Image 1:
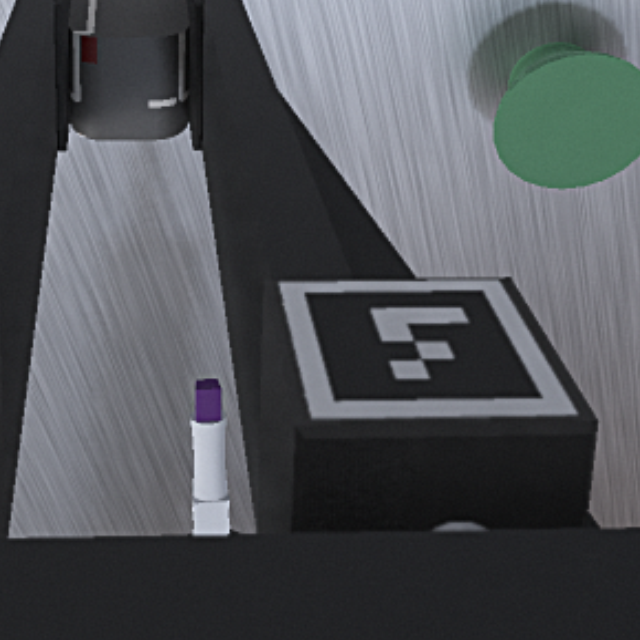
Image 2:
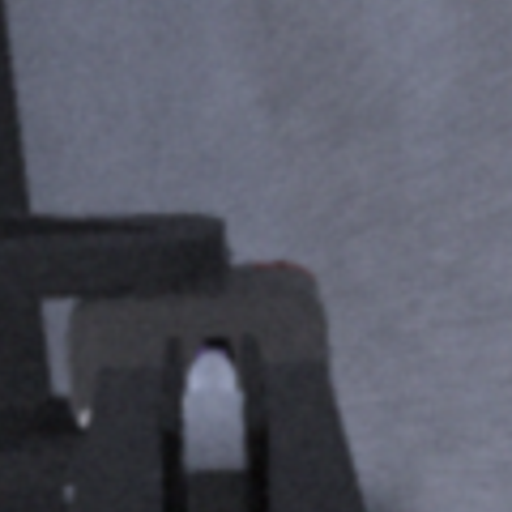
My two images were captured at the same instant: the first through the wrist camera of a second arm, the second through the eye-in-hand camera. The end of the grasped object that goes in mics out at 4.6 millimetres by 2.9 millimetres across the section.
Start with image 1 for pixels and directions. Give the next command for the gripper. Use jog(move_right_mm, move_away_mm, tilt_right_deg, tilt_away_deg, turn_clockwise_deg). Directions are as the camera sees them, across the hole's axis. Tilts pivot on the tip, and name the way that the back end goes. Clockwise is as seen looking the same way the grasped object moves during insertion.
jog(-12.4, -0.1, -2, 0, -2)
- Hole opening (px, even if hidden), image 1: (133, 87)
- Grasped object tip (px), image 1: (207, 384)
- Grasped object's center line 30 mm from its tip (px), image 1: (211, 523)
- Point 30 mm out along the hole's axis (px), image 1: (134, 255)
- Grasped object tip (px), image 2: (212, 370)
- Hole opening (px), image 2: (219, 356)
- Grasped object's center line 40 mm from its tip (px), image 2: (215, 475)
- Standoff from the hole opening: 55 mm
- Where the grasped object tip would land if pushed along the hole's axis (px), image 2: (209, 256)
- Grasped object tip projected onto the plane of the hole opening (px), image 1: (212, 88)
